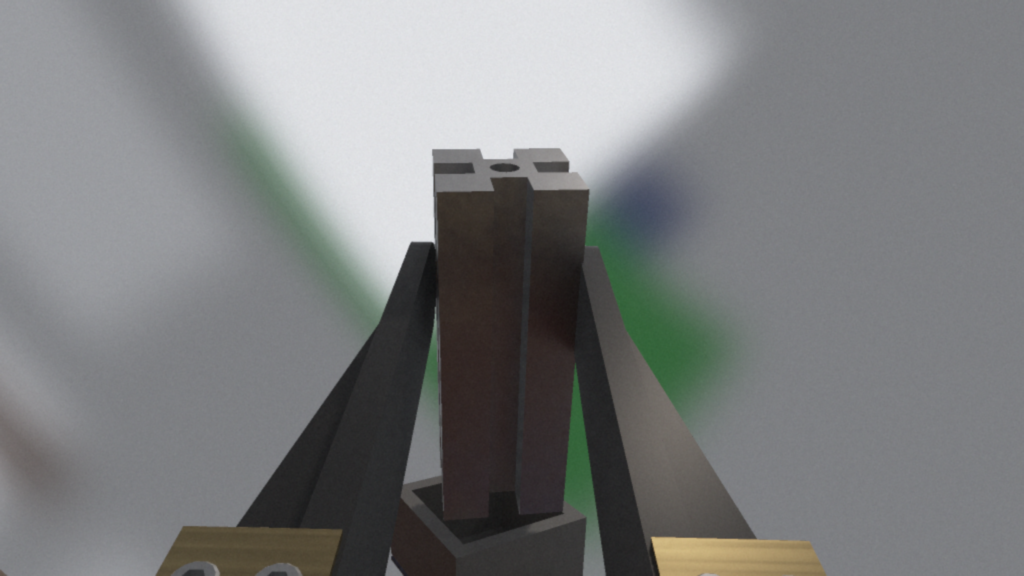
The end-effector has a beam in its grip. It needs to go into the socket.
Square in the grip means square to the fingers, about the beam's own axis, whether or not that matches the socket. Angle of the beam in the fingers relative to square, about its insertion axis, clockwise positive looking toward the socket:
-8°

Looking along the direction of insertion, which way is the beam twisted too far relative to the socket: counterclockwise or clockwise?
clockwise

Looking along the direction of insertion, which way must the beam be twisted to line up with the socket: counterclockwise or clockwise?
counterclockwise

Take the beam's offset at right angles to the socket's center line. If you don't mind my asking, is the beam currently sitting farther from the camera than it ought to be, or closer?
closer

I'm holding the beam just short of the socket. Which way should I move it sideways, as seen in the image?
Left.

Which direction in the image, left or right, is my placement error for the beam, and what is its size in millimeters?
Right, 2.8 mm

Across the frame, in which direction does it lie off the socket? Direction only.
right

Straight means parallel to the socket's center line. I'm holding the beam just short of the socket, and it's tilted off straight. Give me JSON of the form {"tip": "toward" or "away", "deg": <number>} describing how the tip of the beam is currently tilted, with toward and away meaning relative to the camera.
{"tip": "away", "deg": 16}

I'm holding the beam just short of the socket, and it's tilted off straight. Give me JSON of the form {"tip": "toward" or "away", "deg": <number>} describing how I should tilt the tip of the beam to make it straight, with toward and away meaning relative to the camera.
{"tip": "toward", "deg": 16}
